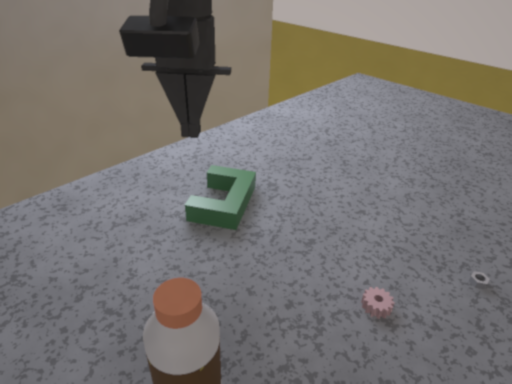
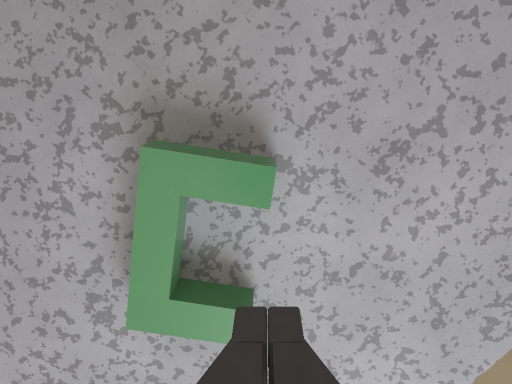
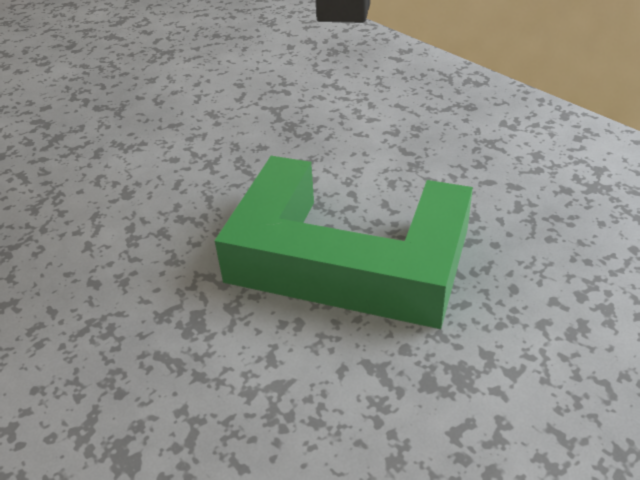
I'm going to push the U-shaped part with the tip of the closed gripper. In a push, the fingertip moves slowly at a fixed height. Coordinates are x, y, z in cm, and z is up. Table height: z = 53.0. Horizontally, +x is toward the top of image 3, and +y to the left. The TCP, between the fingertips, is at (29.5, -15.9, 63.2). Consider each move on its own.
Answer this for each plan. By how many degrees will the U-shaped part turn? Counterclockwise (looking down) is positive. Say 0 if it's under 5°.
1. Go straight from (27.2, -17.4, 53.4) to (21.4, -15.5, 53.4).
-16
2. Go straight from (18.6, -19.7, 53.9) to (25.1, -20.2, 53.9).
34
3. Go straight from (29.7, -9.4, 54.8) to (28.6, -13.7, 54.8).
-12
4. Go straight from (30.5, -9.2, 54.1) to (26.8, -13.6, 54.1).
0
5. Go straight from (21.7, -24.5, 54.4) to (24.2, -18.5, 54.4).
0
